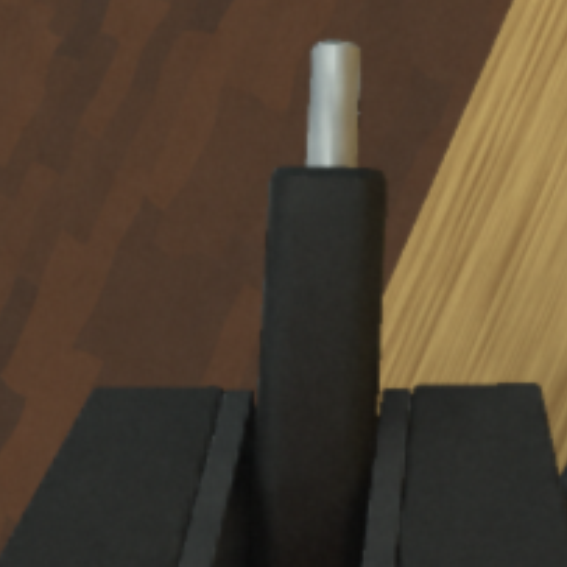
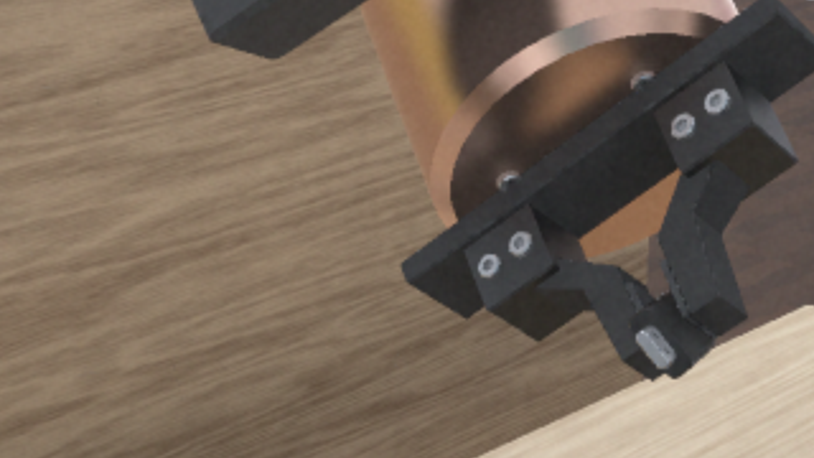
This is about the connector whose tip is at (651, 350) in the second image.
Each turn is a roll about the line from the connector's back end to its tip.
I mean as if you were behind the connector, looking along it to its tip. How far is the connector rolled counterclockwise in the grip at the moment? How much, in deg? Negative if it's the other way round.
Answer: -4
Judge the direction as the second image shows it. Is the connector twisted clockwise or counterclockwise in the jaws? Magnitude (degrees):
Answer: Counterclockwise, 4°
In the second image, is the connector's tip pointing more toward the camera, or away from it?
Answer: Toward
